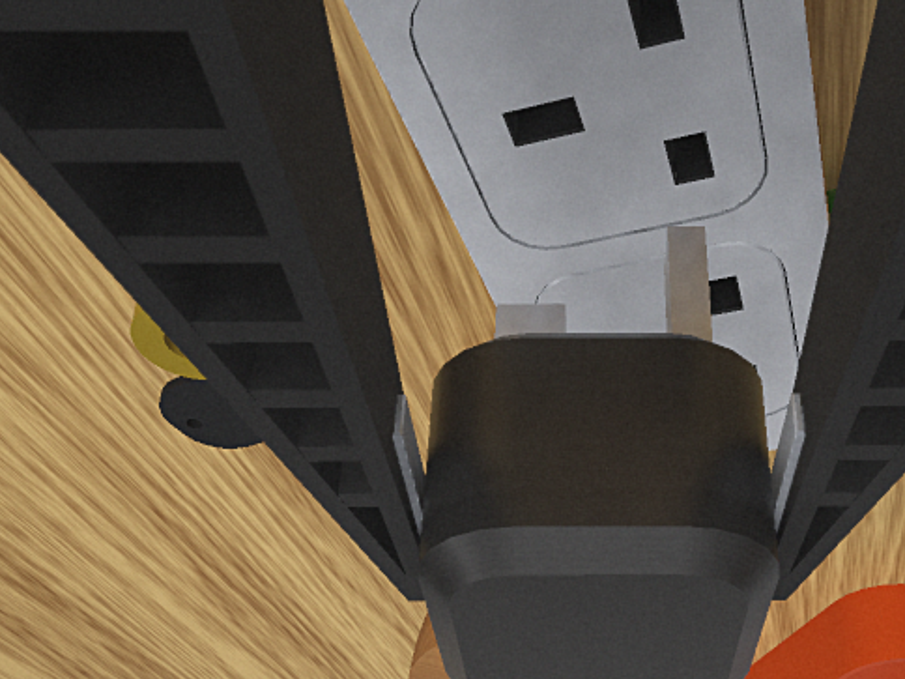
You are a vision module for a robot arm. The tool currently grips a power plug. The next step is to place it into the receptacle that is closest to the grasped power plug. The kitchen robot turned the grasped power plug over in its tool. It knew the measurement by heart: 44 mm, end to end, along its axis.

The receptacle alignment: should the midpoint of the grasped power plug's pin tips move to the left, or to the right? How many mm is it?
1.3 mm right
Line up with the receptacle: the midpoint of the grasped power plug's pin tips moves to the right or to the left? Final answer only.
Right
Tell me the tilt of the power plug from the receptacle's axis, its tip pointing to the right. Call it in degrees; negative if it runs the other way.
+1
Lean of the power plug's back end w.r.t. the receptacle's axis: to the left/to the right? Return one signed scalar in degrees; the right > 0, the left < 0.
-1
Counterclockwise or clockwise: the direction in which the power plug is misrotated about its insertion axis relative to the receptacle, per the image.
clockwise
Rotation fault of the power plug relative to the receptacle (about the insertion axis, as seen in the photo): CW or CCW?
CW
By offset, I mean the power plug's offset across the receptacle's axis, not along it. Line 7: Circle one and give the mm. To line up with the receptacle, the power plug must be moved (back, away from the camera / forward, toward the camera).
Forward, toward the camera, 3.7 mm
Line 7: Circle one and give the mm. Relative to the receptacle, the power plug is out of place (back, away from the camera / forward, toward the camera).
Back, away from the camera, 3.7 mm
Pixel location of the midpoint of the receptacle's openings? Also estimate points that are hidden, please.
(600,109)
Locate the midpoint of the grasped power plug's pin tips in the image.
(596,311)
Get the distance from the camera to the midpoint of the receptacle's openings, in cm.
15.5 cm
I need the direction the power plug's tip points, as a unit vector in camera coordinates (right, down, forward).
[0.00, -0.88, 0.47]
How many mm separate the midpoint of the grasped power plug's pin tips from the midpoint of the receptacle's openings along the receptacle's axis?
30.2 mm
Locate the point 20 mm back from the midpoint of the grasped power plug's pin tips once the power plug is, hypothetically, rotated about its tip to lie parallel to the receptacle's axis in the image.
(599,453)
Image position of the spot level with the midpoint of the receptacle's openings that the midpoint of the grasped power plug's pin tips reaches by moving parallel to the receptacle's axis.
(591,133)
